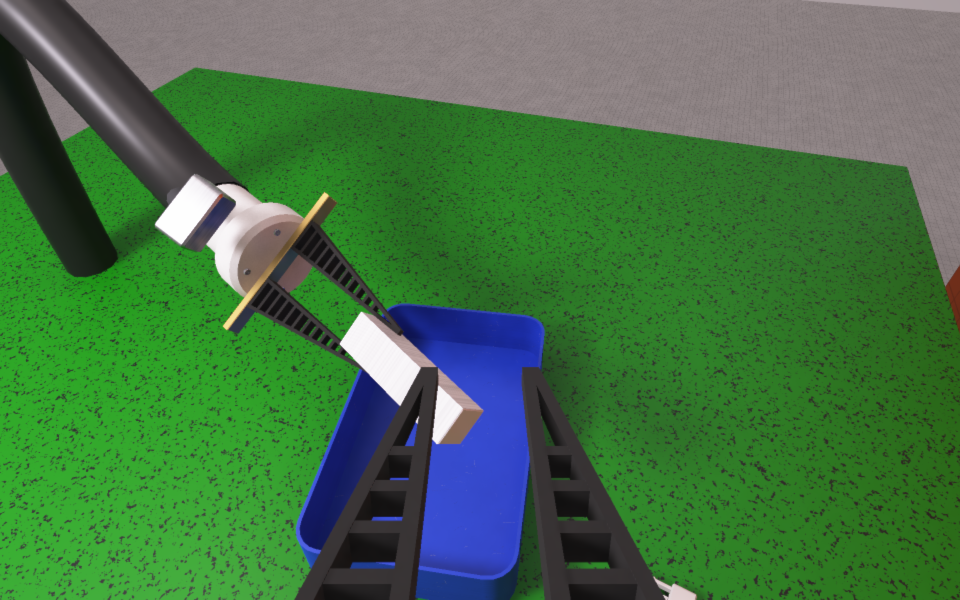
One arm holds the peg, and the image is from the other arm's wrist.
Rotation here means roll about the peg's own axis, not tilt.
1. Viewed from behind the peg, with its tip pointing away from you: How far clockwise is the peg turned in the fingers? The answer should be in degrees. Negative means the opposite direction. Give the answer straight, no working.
9
